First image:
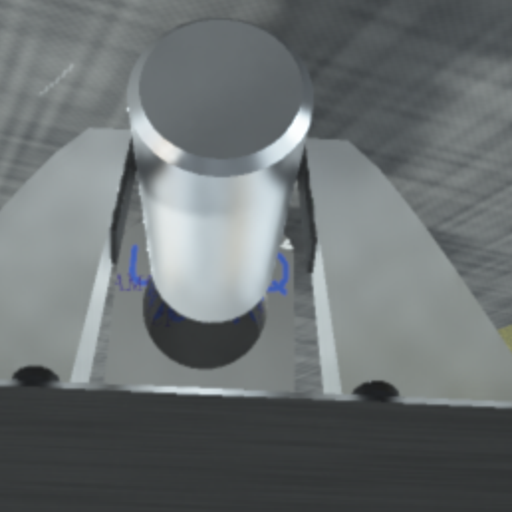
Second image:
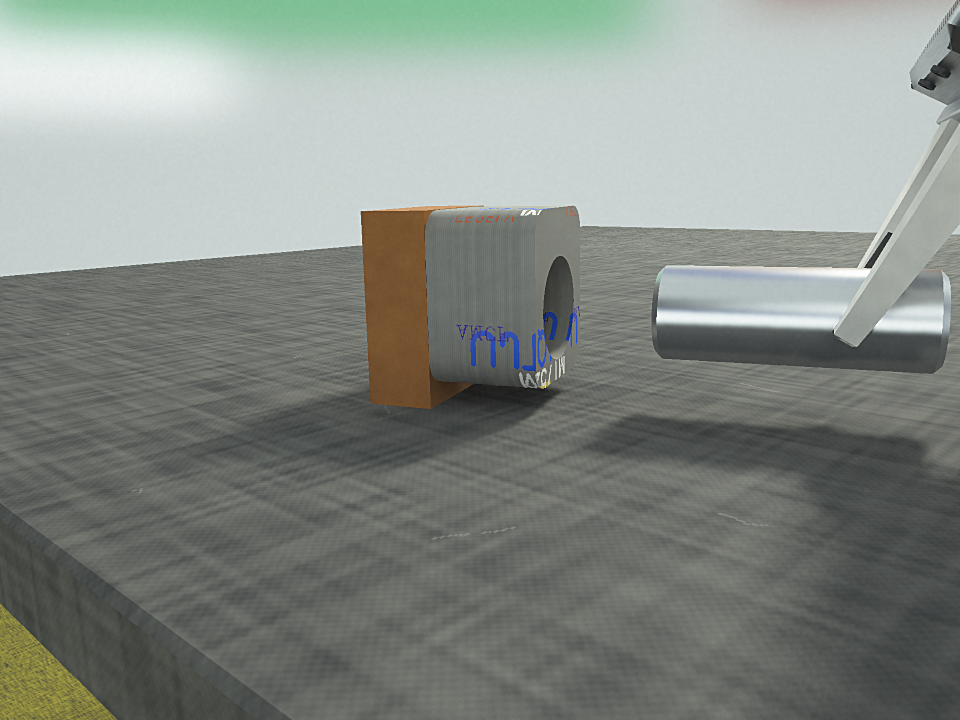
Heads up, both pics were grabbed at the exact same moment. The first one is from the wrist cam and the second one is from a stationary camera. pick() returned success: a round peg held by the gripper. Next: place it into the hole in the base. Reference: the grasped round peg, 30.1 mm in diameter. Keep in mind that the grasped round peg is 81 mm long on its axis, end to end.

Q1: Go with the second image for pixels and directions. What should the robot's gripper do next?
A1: It's lined up and straight, so slide it straight in.
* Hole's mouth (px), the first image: (205, 304)
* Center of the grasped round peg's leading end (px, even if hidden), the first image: (212, 262)
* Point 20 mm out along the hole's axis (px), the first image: (205, 281)
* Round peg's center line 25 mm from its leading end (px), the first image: (214, 222)
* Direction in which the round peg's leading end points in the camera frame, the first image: [-0.04, 0.54, 0.84]
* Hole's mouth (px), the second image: (559, 307)
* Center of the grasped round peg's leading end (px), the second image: (659, 311)
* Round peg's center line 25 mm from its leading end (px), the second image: (739, 314)
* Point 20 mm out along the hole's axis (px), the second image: (617, 309)
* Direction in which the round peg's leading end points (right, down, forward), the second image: [-0.92, -0.06, 0.38]
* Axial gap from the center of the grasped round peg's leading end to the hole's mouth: 34.1 mm
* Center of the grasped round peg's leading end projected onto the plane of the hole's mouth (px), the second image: (558, 308)
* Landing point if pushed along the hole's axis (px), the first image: (210, 304)
